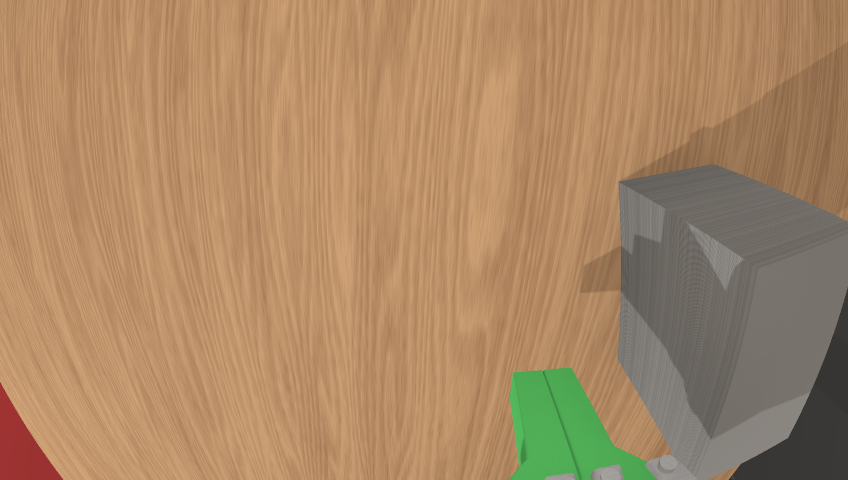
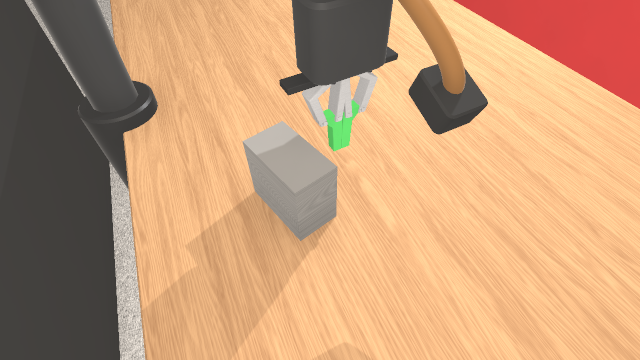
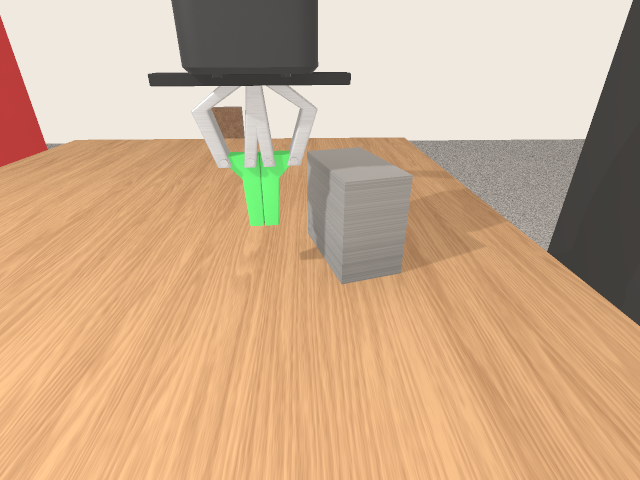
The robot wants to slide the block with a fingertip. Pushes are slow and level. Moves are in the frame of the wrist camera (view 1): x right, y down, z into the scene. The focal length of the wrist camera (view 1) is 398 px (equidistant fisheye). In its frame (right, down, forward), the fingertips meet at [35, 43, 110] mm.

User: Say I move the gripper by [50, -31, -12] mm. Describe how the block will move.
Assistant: It slides, and turns clockwise by about 25° (seen from above).

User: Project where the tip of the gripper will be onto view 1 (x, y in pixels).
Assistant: [708, 280]

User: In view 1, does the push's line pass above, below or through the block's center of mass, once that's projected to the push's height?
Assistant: Above it

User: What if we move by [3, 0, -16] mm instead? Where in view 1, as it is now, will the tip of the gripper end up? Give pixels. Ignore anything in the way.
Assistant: [567, 403]

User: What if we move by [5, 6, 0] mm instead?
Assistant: [556, 400]

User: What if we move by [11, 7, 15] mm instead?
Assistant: [556, 384]

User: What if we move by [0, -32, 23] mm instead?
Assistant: [525, 272]

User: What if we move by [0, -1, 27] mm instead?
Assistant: [520, 354]

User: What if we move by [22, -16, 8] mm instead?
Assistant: [599, 322]
